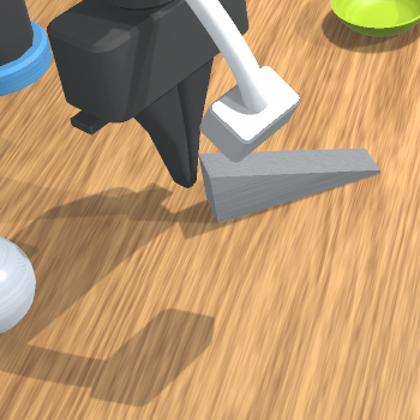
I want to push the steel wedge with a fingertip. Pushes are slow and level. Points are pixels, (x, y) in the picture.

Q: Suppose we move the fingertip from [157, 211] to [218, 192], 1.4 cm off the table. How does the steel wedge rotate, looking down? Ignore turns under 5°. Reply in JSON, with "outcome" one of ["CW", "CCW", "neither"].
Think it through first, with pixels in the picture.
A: In the picture, it goes mostly right.
The center of mass is at [269, 178].
The push's line passes through the center of mass.
Pushing right, through the center of mass, slides it with almost no turn.
Answer: {"outcome": "neither"}
